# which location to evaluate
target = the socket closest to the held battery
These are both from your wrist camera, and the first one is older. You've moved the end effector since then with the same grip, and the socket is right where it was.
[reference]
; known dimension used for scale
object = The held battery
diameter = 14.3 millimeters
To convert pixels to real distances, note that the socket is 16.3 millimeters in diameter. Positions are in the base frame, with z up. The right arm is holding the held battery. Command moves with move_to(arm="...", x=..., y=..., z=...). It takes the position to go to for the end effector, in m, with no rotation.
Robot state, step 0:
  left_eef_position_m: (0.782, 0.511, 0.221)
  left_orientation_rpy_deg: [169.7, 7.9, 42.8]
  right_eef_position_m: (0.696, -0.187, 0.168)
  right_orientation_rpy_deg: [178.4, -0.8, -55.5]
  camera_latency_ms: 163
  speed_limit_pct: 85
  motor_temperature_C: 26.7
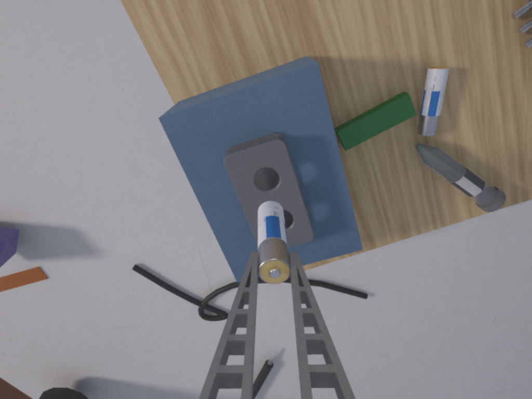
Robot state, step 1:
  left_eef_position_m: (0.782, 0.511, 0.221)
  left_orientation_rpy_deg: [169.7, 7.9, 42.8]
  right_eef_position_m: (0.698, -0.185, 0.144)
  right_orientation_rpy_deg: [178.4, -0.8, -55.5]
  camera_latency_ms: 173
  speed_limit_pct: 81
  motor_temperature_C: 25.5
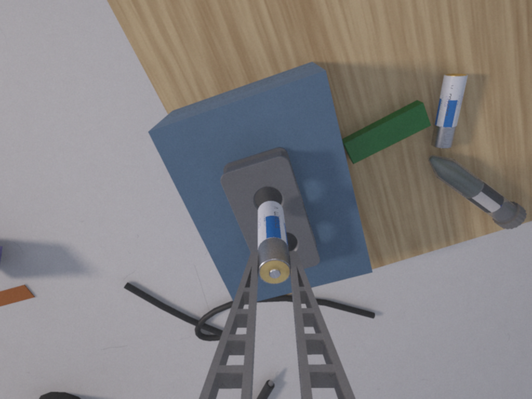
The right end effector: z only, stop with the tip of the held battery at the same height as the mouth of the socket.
move_to(arm="right", x=0.698, y=-0.185, z=0.135)
